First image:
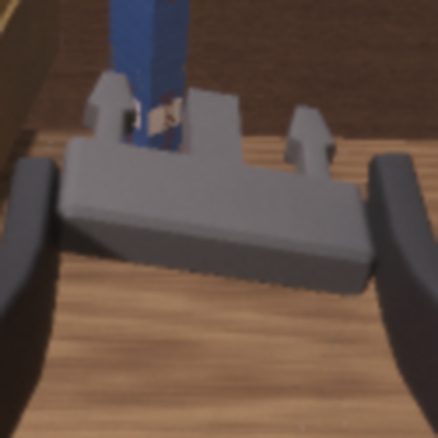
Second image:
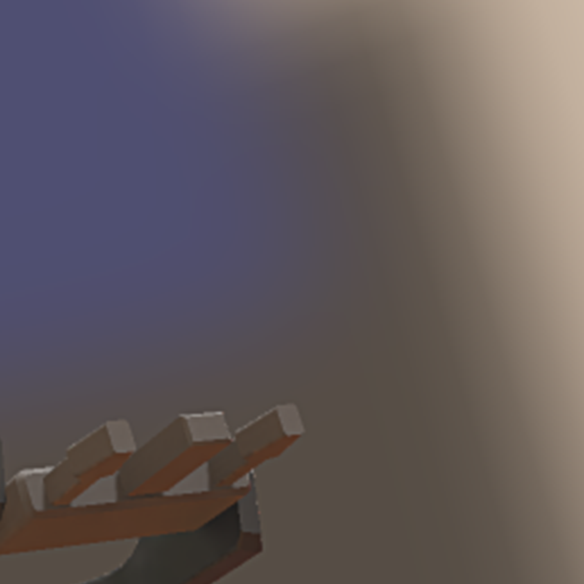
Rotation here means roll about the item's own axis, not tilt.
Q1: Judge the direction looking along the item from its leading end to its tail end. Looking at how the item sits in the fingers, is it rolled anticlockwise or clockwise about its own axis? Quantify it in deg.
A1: 13° anticlockwise
